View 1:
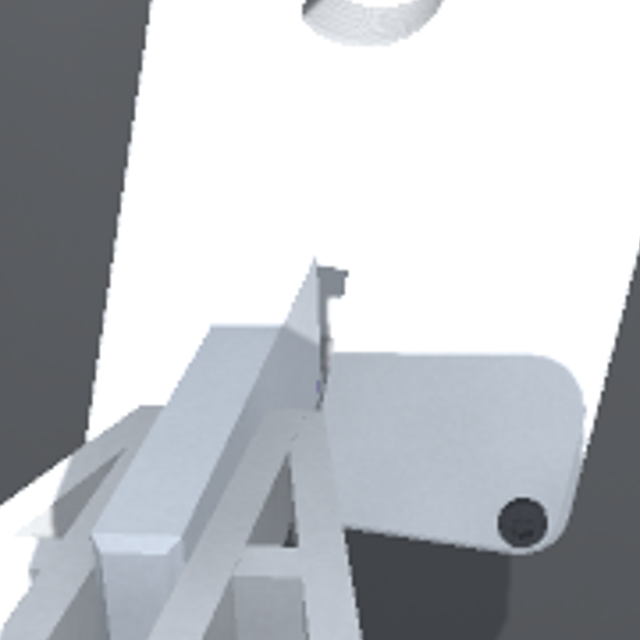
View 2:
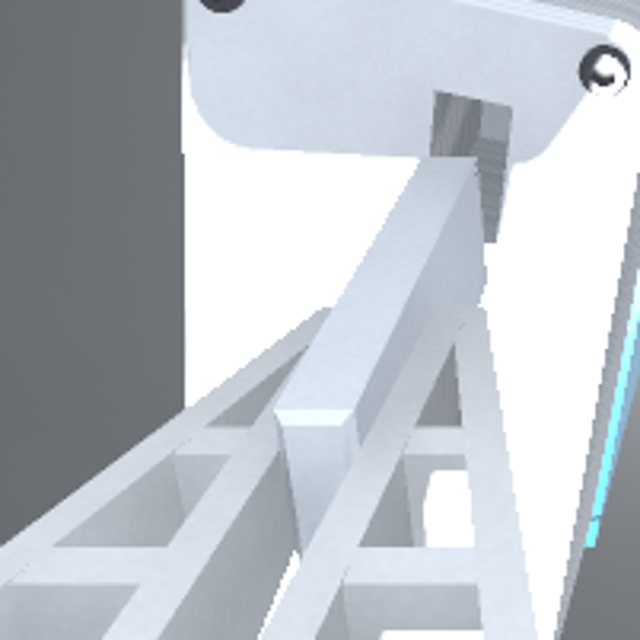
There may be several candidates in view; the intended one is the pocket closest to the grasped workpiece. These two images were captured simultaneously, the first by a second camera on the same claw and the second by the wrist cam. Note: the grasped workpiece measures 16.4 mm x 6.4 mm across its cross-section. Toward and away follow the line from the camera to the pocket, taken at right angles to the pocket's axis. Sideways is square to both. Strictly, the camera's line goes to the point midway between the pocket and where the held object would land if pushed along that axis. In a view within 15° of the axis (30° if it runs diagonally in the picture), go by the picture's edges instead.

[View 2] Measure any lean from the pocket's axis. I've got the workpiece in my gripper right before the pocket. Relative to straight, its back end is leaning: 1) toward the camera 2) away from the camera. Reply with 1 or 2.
1
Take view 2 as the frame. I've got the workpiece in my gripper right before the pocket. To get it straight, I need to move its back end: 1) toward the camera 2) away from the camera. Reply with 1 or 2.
2
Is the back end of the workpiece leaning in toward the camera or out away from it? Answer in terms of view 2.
toward
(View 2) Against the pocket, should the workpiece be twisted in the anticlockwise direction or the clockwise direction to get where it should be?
clockwise
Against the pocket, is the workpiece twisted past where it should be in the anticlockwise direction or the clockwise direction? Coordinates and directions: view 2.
anticlockwise
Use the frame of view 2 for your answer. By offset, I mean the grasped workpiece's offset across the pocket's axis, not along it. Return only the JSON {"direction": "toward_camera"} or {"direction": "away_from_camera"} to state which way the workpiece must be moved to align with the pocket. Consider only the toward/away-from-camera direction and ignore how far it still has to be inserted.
{"direction": "toward_camera"}
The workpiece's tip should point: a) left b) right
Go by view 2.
b
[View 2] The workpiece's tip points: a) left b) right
a
